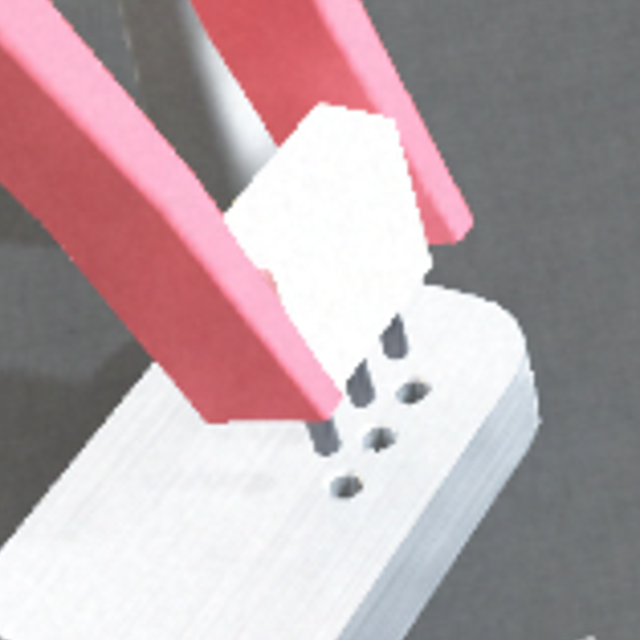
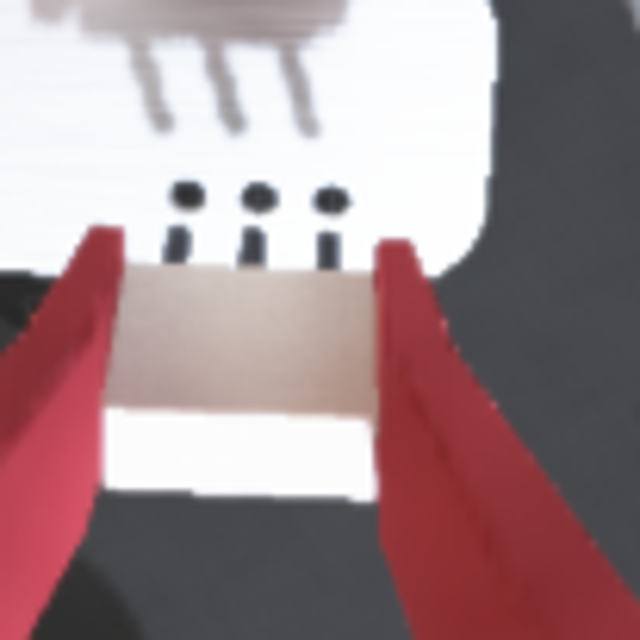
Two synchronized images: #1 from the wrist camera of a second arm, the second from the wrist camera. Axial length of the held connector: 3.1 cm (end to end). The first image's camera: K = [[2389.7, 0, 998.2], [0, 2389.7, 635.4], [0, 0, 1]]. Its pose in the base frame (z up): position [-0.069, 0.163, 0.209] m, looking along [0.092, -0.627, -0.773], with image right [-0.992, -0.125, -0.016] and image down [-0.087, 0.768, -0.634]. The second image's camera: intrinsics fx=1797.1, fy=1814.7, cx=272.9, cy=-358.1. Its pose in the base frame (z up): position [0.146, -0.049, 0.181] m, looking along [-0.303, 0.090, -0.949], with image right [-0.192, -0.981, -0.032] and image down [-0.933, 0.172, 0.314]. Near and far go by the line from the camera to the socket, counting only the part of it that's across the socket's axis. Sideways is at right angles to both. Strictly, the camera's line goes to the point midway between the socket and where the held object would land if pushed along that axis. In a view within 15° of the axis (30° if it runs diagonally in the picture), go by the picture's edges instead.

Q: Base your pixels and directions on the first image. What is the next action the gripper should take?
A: It's lined up and straight, so guide it straight in.
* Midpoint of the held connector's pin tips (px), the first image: (363, 397)
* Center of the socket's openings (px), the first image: (377, 436)
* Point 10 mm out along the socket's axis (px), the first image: (358, 374)
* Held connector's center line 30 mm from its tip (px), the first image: (298, 192)
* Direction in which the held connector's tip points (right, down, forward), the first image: [0.02, 0.63, 0.77]
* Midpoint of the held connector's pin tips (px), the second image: (253, 236)
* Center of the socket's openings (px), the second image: (259, 199)
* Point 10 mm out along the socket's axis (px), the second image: (255, 257)
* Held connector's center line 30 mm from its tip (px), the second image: (239, 444)
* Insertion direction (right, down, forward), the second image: [0.03, -0.31, 0.95]
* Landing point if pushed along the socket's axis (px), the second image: (255, 199)
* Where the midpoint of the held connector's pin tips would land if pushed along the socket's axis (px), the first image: (375, 438)

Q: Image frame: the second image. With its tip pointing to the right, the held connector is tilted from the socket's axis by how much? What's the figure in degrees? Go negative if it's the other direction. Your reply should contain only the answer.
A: 0
